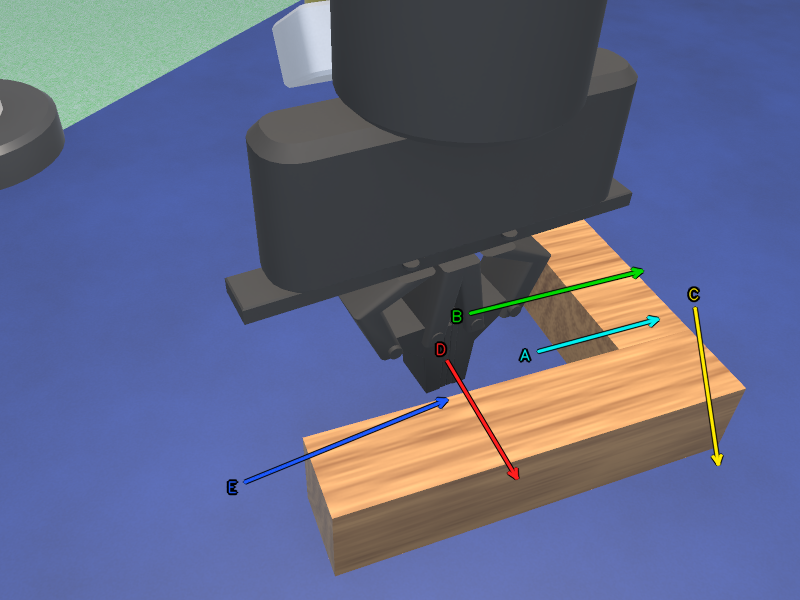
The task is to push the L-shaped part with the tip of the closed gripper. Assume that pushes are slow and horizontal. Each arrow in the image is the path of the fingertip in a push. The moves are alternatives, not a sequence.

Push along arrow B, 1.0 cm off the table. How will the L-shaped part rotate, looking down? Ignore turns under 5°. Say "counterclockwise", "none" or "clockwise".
clockwise

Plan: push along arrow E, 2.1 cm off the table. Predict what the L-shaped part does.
It slides along with almost no turn.
